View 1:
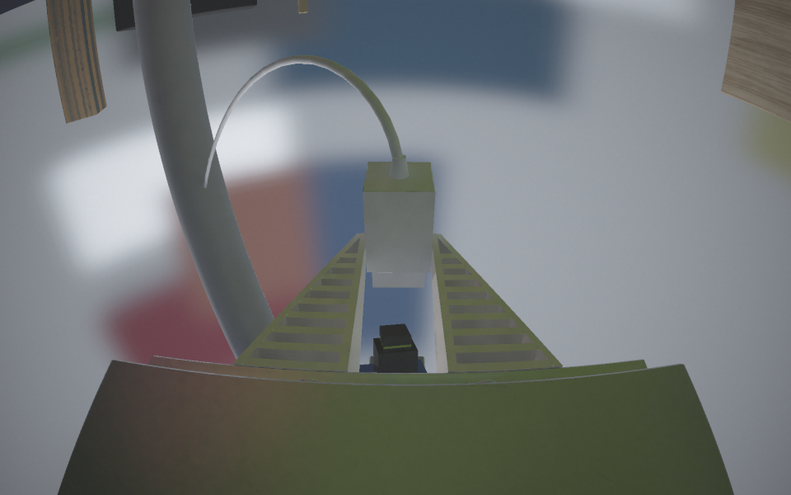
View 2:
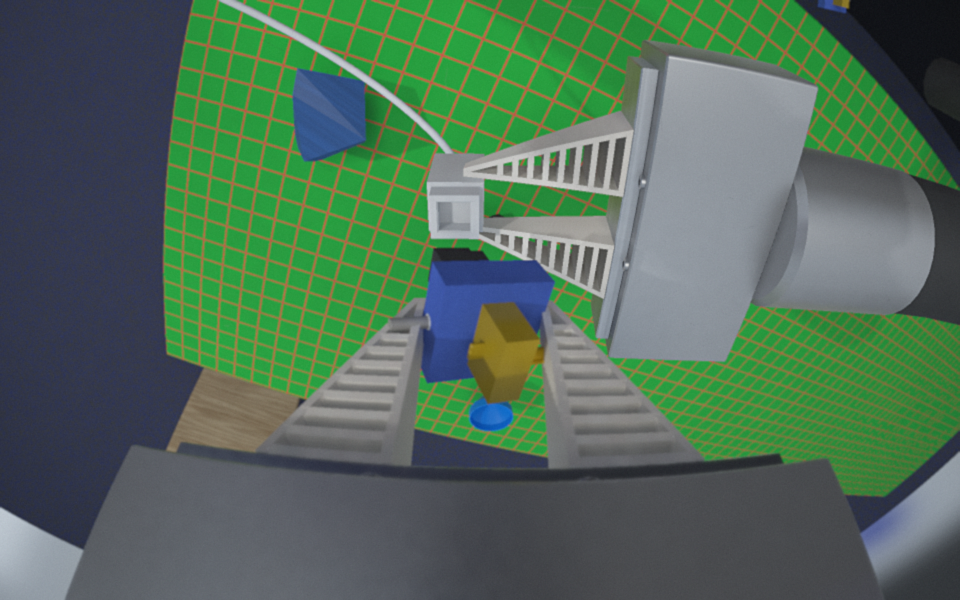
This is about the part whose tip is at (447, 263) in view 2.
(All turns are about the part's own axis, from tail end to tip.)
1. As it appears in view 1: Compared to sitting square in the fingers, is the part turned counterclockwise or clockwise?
counterclockwise
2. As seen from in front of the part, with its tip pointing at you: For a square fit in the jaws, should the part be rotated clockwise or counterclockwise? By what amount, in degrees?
clockwise, 12°
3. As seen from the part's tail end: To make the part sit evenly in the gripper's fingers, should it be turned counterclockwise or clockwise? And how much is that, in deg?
counterclockwise, 12°
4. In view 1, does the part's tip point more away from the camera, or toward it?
toward
